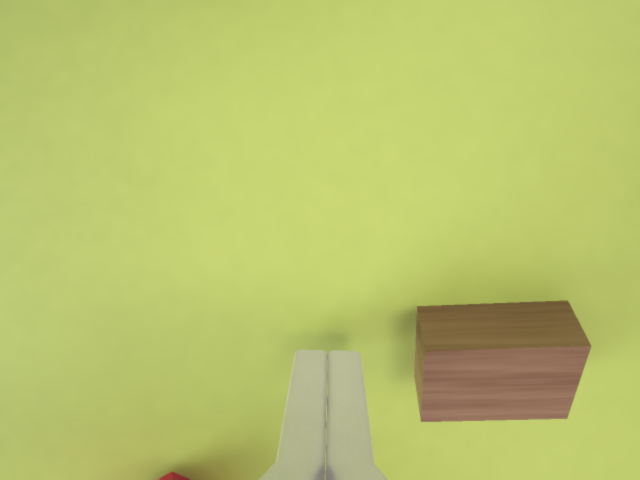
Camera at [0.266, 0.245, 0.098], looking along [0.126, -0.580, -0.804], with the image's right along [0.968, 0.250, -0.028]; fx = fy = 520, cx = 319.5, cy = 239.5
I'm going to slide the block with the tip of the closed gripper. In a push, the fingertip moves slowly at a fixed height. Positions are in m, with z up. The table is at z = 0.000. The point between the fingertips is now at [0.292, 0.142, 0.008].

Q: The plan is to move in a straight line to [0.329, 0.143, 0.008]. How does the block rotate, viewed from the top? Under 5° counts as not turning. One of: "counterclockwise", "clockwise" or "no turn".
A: counterclockwise

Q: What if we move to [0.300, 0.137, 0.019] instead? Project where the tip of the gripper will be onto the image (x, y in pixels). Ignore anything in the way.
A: [355, 416]
